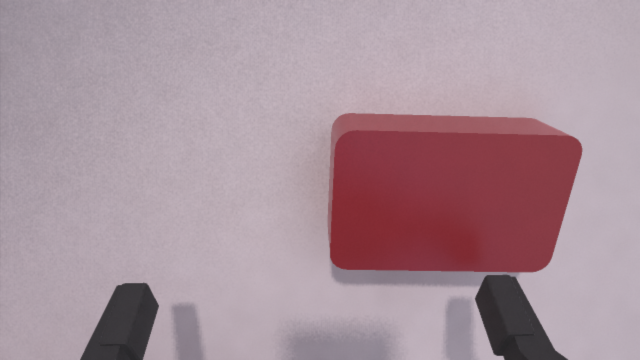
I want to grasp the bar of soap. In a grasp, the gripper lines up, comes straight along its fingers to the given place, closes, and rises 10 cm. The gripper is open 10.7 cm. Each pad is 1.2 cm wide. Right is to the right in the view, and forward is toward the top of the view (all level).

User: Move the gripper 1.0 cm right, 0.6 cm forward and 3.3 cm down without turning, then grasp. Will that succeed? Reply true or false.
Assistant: false

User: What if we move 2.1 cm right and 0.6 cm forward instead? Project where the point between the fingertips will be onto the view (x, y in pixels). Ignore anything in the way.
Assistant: (382, 275)

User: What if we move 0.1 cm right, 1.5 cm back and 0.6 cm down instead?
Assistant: (319, 315)
